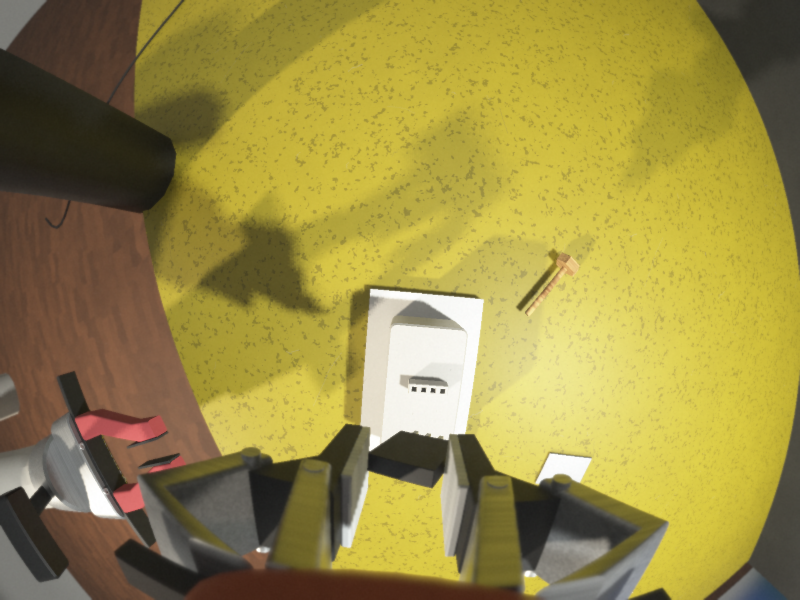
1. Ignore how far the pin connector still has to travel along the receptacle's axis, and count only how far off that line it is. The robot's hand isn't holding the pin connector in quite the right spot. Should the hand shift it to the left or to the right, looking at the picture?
It should shift it to the right.
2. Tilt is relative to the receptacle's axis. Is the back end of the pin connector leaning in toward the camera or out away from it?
toward
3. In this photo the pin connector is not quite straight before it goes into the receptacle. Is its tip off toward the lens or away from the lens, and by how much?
Away from the lens, 14°
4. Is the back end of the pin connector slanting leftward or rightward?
It slants leftward.
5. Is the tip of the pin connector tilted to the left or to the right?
The tip is tilted to the right.
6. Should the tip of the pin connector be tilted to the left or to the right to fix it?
The tip should be tilted to the left.
